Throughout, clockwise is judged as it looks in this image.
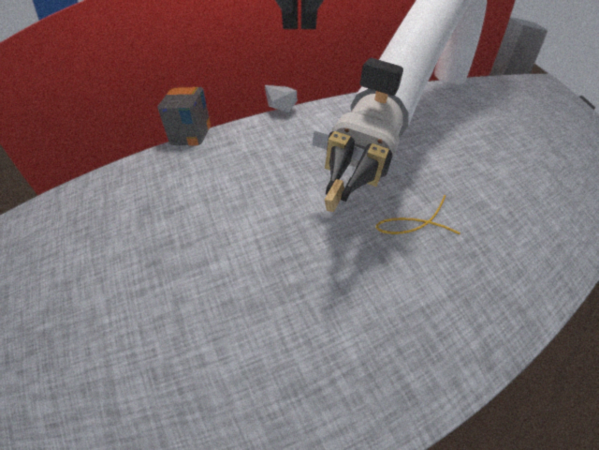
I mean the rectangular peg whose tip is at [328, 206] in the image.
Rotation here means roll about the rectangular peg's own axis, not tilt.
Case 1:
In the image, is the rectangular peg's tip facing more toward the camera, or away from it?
toward
